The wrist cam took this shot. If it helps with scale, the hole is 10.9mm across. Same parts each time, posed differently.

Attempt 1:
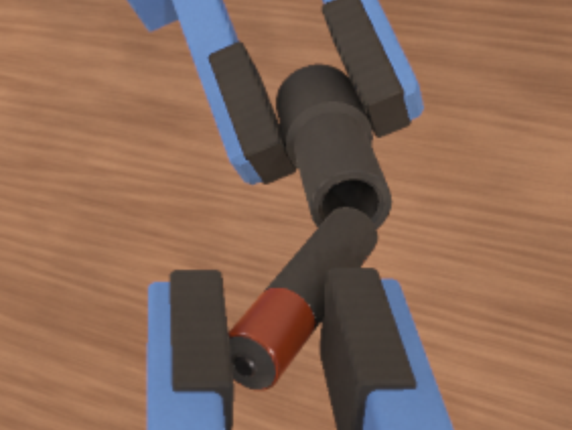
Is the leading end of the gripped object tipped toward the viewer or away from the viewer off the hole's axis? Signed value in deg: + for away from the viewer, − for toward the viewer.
13
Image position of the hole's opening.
(351, 206)
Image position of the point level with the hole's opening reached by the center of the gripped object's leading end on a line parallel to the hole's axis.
(347, 218)

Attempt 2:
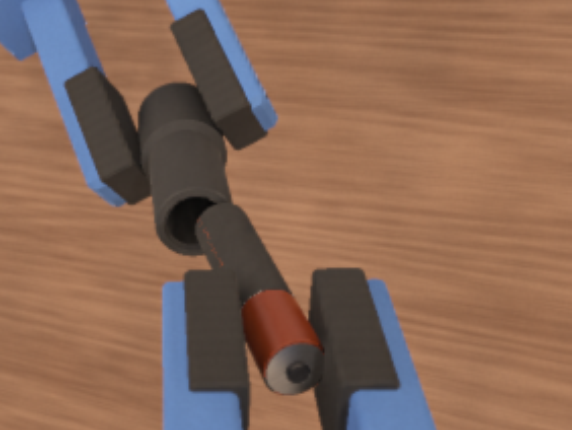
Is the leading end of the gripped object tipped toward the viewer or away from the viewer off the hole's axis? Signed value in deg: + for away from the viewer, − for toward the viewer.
1
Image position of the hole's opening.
(195, 223)
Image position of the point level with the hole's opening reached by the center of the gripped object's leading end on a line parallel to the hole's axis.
(220, 220)

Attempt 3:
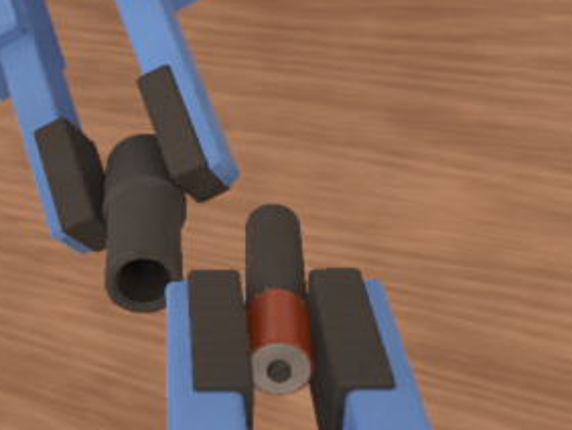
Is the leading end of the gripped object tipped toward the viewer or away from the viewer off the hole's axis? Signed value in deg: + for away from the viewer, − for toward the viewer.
5
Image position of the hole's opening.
(143, 283)
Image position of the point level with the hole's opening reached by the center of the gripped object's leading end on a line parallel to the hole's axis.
(272, 224)

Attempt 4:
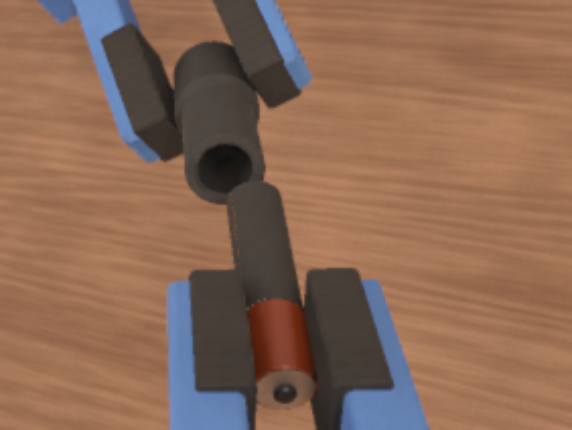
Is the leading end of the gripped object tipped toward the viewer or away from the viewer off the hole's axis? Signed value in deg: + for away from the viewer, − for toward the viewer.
-11
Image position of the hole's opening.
(225, 171)
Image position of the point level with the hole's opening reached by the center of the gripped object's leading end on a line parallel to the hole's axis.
(249, 179)

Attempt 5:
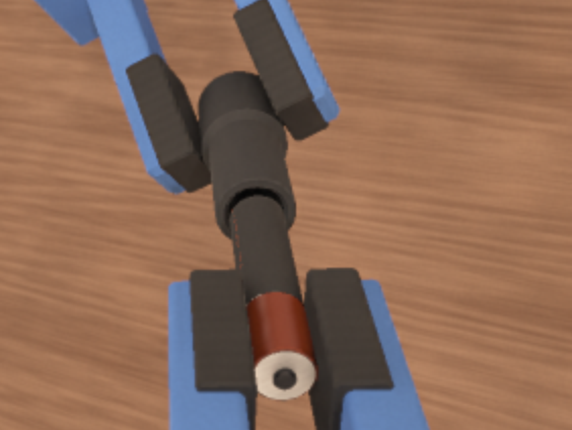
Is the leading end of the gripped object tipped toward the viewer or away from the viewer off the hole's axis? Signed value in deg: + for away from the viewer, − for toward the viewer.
0
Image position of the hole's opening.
(256, 213)
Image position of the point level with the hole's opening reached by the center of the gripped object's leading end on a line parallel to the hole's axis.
(256, 213)

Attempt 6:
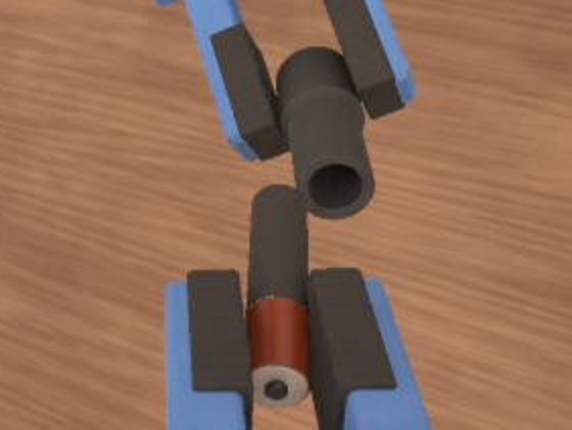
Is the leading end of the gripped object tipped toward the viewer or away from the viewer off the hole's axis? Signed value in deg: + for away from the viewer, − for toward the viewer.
-3
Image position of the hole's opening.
(335, 189)
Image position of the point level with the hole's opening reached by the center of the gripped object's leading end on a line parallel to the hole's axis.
(276, 173)

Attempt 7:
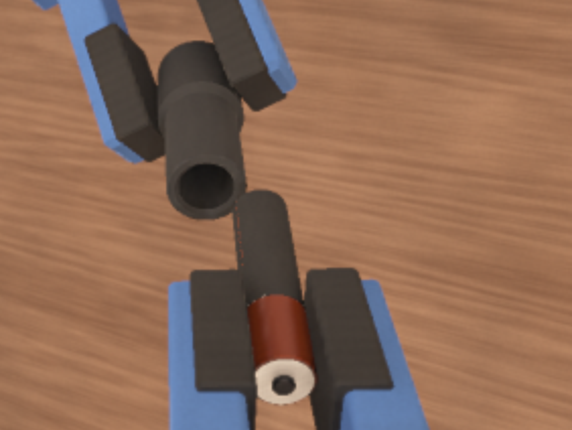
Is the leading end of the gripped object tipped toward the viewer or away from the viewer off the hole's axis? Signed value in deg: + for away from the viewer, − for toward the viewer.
0
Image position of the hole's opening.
(206, 189)
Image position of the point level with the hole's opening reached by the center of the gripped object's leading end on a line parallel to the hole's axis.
(256, 193)

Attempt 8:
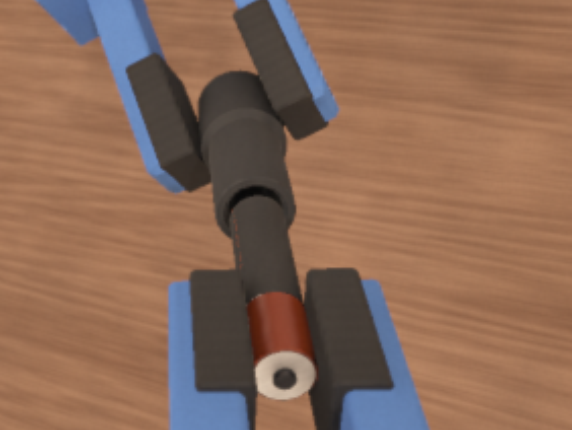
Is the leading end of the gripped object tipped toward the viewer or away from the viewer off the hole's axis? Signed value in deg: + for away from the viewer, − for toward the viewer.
0
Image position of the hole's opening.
(255, 212)
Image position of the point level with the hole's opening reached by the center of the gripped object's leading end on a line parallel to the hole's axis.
(255, 211)
